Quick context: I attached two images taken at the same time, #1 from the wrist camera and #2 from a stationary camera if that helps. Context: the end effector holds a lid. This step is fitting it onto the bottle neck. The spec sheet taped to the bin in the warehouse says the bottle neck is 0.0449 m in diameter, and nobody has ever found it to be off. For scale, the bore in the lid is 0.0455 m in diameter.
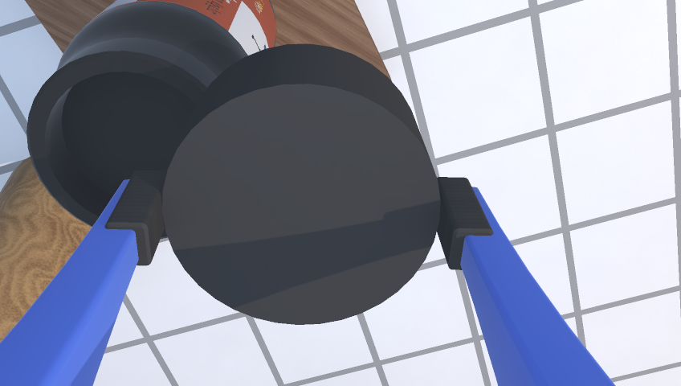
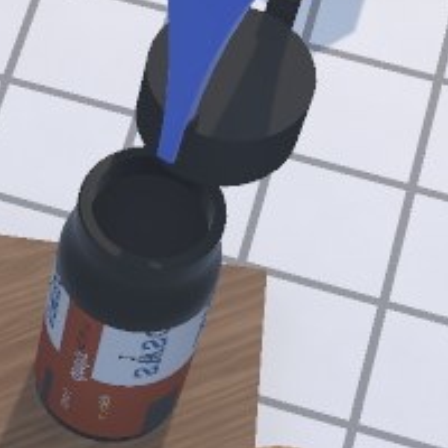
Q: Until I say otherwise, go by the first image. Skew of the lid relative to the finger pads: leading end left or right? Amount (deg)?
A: 0°
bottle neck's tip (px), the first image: (133, 154)
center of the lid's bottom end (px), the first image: (303, 158)
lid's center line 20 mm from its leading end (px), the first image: (303, 204)
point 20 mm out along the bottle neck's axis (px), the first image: (107, 199)
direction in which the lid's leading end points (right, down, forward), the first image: [-0.04, -0.48, 0.88]
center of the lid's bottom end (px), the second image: (217, 118)
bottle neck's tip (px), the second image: (152, 206)
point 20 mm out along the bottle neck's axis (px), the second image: (162, 169)
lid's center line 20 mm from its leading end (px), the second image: (228, 79)
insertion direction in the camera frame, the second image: [0.02, 0.46, 0.89]
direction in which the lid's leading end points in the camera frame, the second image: [0.02, 0.46, 0.89]
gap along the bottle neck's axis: 0.29 cm
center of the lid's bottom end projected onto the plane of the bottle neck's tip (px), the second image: (215, 124)
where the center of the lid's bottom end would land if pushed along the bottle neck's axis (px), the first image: (304, 153)
